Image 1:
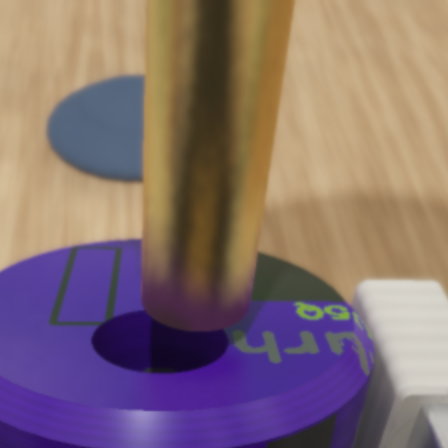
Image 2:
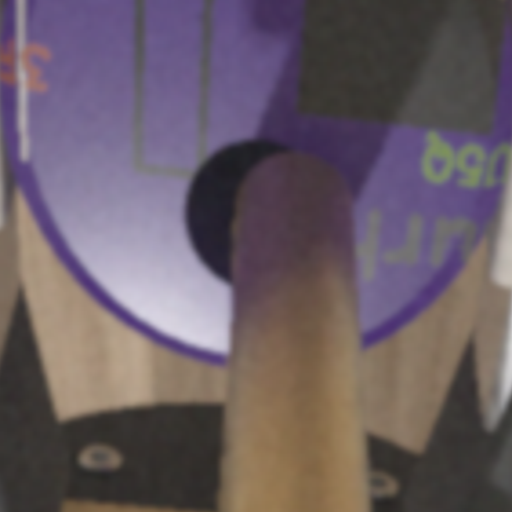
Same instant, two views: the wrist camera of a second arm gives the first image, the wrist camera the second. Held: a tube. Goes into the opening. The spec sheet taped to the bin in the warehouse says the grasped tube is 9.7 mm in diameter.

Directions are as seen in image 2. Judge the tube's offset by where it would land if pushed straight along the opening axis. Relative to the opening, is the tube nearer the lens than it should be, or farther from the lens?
Nearer

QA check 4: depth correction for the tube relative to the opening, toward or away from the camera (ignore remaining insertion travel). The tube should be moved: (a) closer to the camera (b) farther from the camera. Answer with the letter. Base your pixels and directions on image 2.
b

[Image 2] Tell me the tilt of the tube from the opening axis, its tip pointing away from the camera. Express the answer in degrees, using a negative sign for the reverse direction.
-9

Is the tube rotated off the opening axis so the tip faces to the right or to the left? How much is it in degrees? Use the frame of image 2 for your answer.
left, 1 deg

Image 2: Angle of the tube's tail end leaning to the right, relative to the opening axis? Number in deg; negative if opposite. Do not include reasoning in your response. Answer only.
1
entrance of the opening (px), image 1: (160, 338)
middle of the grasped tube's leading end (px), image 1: (195, 299)
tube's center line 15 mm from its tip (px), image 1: (209, 126)
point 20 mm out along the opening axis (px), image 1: (163, 93)
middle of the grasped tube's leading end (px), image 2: (295, 213)
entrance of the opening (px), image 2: (257, 218)
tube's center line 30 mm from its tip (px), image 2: (295, 419)
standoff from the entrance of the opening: 0.0031 m
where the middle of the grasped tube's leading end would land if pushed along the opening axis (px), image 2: (295, 201)
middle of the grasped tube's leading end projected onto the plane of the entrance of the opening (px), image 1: (193, 330)

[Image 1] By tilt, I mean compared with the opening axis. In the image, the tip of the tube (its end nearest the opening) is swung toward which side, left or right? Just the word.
left

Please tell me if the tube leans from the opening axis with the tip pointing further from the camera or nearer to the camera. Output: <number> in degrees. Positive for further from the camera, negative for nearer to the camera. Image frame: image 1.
9

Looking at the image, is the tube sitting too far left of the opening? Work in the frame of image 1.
No

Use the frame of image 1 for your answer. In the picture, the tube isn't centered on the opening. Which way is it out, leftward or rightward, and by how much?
Rightward, 3.0 mm
